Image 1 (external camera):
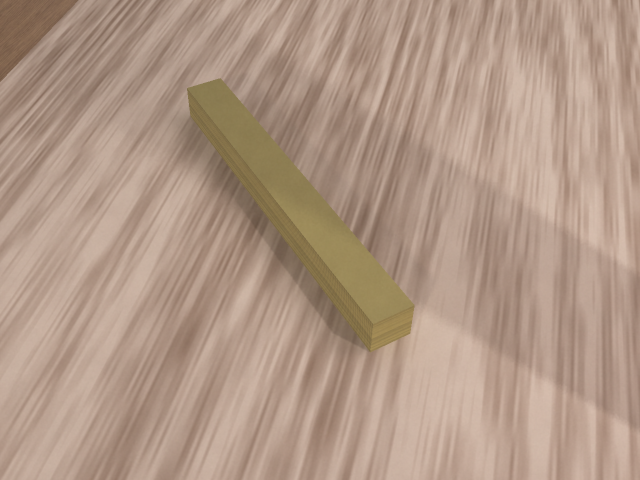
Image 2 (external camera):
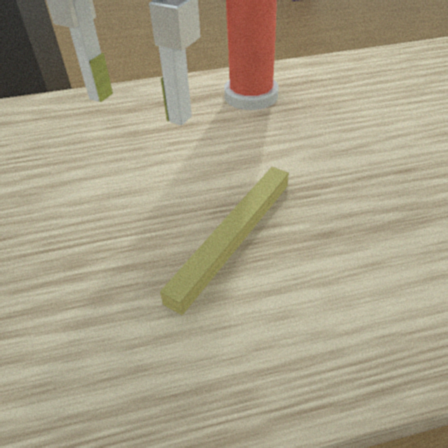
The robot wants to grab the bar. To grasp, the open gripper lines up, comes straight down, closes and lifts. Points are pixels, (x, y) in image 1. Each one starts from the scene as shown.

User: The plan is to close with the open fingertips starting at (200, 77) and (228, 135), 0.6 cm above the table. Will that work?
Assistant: No.

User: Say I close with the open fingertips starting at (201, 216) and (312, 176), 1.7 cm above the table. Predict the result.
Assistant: It's held firmly, and lifts cleanly.

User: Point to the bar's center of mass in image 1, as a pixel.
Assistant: (284, 195)

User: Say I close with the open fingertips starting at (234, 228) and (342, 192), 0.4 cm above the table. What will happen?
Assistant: It's held firmly, and lifts cleanly.

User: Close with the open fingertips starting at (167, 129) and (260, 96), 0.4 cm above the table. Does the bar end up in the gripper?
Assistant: Yes.

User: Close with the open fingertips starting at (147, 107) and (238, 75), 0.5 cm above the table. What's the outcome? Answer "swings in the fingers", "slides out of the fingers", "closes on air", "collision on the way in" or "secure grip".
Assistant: closes on air

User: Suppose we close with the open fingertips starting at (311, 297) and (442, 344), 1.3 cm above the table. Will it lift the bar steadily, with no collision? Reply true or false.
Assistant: false

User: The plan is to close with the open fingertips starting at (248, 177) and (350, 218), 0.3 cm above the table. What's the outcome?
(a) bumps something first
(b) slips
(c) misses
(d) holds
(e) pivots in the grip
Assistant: a

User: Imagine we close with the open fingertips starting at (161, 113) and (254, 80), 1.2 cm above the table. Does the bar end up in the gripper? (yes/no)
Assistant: yes

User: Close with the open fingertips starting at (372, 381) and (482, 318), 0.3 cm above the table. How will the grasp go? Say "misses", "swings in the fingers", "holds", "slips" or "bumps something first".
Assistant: misses
